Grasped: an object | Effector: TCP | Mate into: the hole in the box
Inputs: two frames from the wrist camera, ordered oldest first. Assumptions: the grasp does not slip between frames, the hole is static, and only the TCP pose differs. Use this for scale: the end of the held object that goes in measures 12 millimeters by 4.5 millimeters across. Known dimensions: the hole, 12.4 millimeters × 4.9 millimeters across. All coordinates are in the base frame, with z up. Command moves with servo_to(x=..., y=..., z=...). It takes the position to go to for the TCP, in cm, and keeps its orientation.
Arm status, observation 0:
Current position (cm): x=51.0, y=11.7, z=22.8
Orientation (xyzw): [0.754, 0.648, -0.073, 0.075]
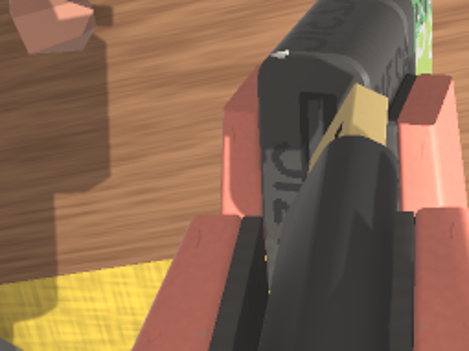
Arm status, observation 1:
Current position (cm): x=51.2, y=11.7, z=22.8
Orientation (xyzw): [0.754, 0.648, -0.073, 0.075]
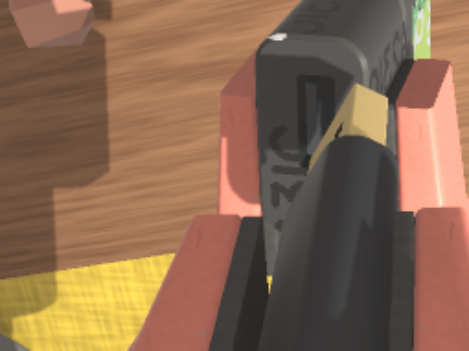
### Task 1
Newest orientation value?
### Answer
[0.754, 0.648, -0.073, 0.075]

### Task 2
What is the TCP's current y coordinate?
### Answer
11.7 cm

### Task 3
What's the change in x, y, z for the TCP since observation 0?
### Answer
x=0.2, y=0.0, z=0.0
